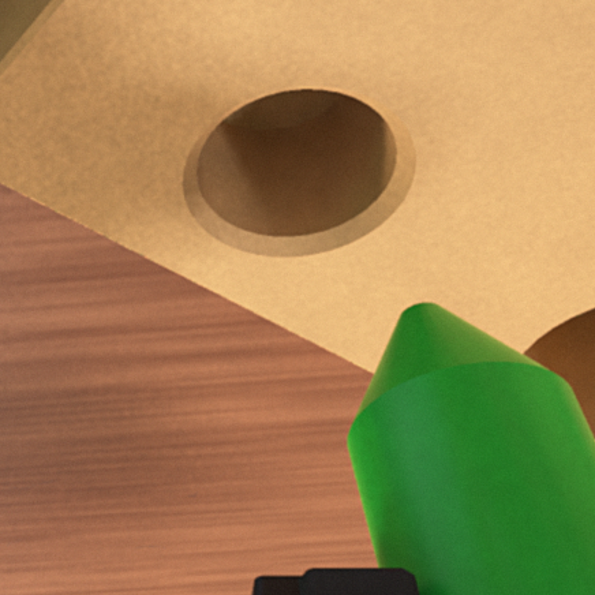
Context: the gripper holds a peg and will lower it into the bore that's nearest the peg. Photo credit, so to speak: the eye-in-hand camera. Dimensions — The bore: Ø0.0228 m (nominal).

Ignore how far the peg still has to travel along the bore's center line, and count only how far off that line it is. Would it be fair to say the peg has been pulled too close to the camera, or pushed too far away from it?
pulled
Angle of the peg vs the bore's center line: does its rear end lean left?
No
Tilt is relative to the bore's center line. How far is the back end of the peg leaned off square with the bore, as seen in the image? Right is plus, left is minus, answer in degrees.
1.6°
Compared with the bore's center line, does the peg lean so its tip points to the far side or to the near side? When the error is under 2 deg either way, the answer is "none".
Near side
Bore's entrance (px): [298, 177]
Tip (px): [421, 315]
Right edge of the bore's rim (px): [399, 152]
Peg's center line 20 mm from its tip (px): [494, 524]
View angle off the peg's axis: 56.5 deg
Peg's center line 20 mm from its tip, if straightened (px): [485, 518]
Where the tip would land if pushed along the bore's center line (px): [368, 150]
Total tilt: 4.1 deg
